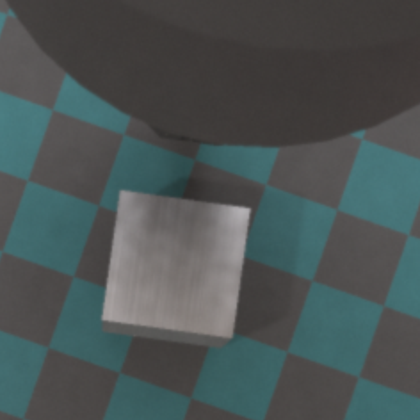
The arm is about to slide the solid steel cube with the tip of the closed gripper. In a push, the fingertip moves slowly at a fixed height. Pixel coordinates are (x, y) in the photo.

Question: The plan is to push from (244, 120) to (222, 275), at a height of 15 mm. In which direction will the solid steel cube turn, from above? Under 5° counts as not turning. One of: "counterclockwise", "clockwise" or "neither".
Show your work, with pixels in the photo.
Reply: In the photo, it goes mostly down.
The center of mass is at (173, 272).
The push's line passes right of the center of mass.
Pushing down, right of the center of mass, turns it clockwise.
Answer: clockwise
